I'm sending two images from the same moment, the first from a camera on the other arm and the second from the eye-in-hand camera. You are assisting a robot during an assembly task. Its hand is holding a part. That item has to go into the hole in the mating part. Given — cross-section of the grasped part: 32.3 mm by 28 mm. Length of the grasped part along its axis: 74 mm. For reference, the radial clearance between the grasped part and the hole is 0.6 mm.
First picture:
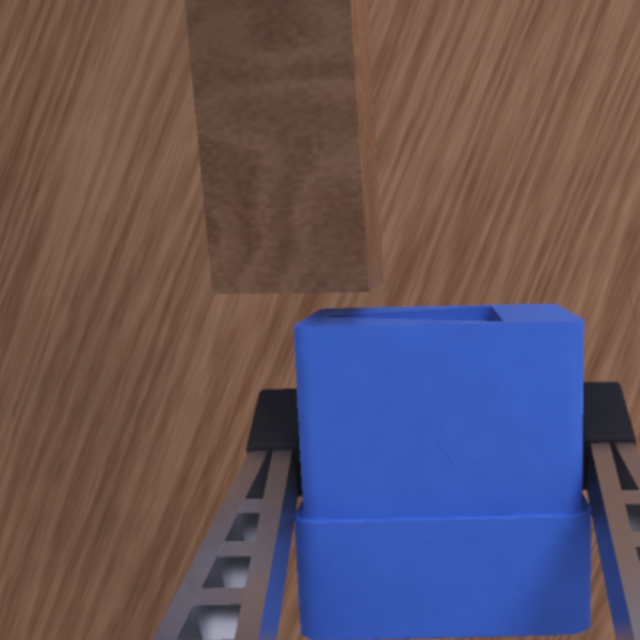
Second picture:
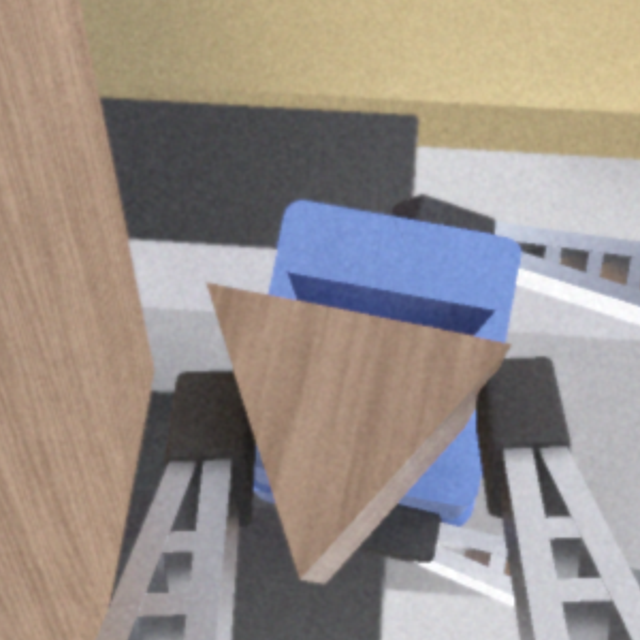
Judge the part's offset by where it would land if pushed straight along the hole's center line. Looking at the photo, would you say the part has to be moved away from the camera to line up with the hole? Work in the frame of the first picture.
No
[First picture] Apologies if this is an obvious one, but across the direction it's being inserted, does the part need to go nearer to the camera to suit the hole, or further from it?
nearer
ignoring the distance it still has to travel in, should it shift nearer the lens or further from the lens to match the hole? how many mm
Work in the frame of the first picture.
nearer the lens, 2.2 mm
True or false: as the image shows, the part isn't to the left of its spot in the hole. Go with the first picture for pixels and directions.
False
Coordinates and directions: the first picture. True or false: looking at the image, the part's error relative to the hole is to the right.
False
